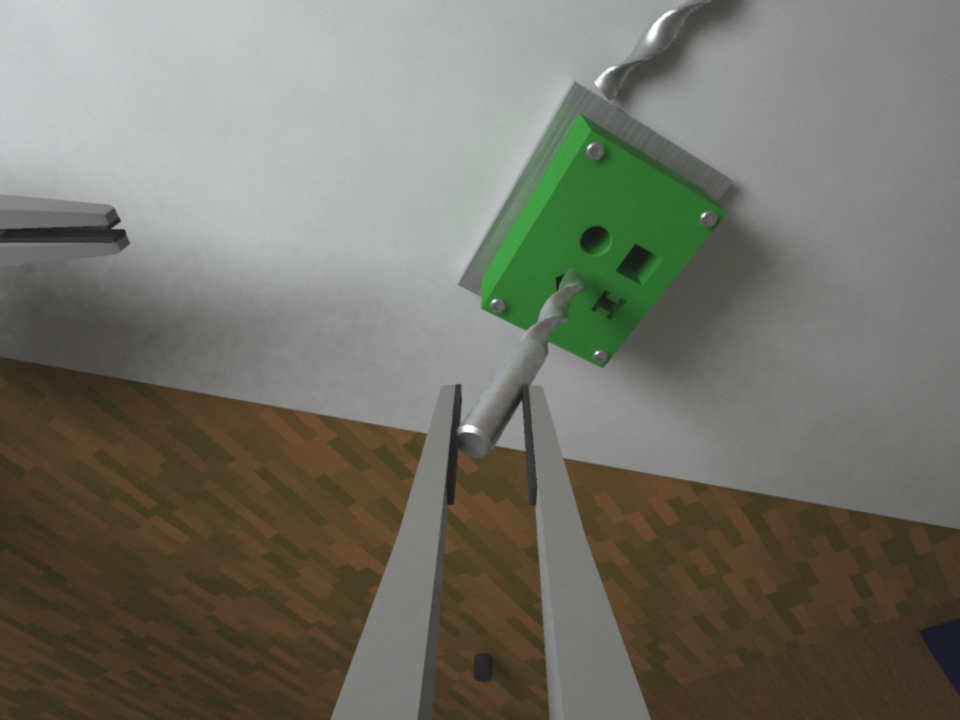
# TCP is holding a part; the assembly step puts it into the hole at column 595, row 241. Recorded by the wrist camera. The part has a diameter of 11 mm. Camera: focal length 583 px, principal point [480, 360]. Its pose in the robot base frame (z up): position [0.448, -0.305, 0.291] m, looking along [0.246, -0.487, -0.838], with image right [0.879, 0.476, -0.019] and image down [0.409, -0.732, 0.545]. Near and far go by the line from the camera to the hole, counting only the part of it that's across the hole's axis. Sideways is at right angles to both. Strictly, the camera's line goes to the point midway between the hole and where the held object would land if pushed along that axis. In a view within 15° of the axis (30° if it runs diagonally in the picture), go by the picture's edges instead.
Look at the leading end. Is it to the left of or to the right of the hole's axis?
left
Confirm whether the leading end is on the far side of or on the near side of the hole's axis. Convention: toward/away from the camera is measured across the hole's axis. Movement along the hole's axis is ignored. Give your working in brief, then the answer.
Leading end at [577, 279], hole at [595, 241]
Gap along the axis ≈ 6.8 mm
Pushed straight in, it lands at [575, 272]
Its miss has a component of 22.3 px to the far side
Scale that way ≈ 2.17 px/mm
Offset = 22.3 / 2.17 = 10.3 mm
So: far side
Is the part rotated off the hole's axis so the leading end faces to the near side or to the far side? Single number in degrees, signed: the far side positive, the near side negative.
9
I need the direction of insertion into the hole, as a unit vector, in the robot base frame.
[0.00, 0.00, -1.00]
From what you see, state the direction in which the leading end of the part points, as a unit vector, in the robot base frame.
[0.32, 0.17, -0.93]
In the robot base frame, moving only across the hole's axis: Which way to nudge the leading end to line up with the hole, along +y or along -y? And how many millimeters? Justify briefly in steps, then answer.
Move right ≈ 11.9 mm, along [0.63, 0.77, 0.00]
Move to the far side ≈ -10.3 mm, along [0.77, -0.63, 0.00]
y: 11.9 × 0.77 + -10.3 × -0.63 = 15.7 mm
So: 15.7 mm +y
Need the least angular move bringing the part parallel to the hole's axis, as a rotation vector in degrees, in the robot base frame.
[-10, 19, 0]
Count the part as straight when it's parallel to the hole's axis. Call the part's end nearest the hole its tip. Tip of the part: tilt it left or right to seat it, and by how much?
Left by 19°
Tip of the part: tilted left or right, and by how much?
Right by 19°
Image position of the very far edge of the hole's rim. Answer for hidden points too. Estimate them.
[599, 254]
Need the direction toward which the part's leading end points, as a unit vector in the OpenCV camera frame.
[0.38, -0.50, 0.78]
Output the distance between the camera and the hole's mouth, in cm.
25.1 cm
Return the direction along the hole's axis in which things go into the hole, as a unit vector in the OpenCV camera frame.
[0.02, -0.55, 0.84]
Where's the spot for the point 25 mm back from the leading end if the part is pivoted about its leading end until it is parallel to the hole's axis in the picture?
[585, 307]
